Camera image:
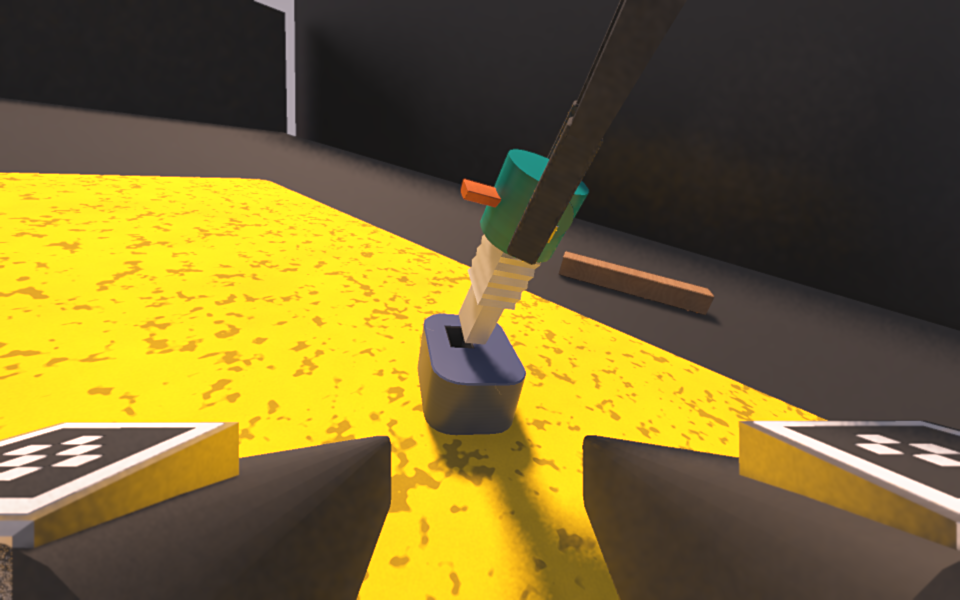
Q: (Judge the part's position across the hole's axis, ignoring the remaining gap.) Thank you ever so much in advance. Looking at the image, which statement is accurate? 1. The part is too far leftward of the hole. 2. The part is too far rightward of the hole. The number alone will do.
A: 2
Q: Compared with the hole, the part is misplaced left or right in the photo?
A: Right
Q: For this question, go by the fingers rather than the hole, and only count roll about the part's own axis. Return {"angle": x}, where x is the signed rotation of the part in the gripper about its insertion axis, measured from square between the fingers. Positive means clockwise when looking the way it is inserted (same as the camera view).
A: {"angle": -26.8}
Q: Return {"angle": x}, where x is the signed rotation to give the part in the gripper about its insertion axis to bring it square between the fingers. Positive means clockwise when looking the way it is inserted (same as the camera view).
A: {"angle": 26.8}
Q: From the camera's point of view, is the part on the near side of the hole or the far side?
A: The near side.
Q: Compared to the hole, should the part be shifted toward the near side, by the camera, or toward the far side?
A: Toward the far side, 4.2 mm.
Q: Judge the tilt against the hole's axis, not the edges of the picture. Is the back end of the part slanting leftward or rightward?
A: It slants rightward.
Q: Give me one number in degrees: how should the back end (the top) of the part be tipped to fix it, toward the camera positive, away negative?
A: -12.9°
